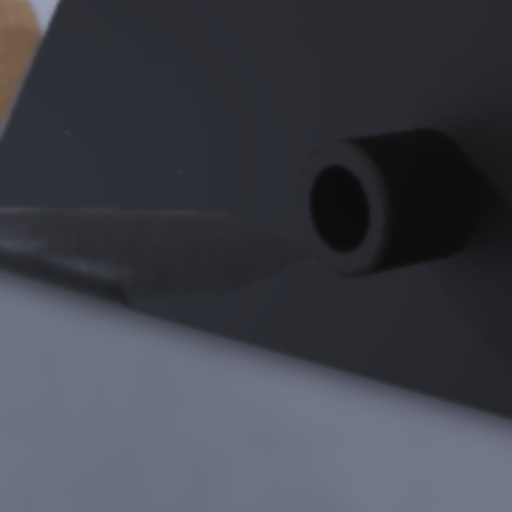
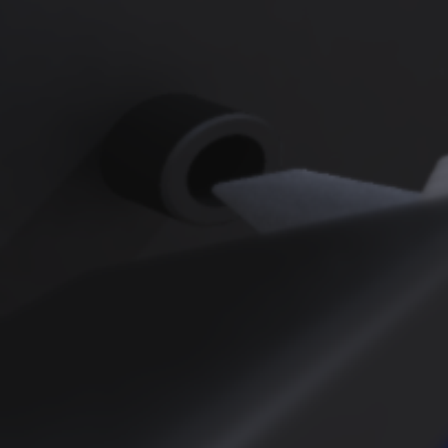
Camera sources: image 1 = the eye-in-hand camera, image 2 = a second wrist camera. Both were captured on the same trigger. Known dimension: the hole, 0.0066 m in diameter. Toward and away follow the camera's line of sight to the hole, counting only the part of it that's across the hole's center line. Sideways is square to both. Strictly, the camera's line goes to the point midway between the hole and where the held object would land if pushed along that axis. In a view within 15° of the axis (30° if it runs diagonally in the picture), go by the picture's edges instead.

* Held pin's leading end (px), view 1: (307, 253)
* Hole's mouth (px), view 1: (339, 208)
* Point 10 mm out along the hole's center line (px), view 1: (244, 225)
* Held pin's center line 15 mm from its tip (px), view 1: (149, 253)
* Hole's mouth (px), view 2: (227, 170)
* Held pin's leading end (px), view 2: (217, 188)
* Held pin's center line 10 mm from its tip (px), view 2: (299, 206)
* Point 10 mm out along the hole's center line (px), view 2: (291, 194)
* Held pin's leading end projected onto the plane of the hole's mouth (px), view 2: (193, 179)
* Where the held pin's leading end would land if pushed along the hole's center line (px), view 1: (342, 246)
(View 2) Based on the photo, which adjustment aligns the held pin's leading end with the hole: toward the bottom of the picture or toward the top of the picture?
Up
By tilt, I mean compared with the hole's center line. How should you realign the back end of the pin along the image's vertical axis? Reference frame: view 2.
Tilt it down
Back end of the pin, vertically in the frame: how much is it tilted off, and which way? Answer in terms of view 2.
5.6°, up
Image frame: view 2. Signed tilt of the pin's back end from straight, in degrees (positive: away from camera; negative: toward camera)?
+5.3°
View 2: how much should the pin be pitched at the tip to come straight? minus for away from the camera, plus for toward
-5.3°
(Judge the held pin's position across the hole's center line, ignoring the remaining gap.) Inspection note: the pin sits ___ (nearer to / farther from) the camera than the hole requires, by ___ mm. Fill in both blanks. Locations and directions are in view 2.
Nearer to, 2 mm
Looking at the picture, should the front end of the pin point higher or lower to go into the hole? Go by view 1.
higher
